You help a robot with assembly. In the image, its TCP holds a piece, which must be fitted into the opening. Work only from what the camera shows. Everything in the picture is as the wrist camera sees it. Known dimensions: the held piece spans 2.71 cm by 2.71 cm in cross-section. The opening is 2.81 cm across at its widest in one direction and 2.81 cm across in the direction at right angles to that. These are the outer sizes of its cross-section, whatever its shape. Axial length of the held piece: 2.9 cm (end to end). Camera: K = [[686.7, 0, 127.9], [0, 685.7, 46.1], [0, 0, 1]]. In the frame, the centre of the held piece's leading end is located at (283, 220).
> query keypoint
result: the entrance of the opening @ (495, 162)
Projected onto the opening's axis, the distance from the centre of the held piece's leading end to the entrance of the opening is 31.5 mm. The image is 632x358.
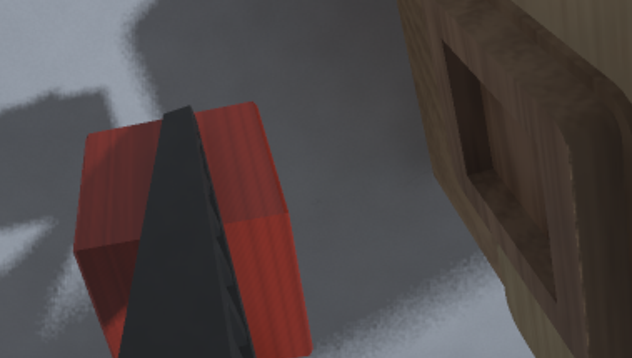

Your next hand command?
Tilt the piece's tail end 5° toward the bottom of the picture and 4° away from the viewer, pivoting on its leading end. Then slide it straight in.
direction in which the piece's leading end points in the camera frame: [0.97, -0.21, -0.12]
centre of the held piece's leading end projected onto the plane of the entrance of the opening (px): (494, 162)
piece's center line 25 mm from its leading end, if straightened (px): (130, 262)
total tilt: 7°
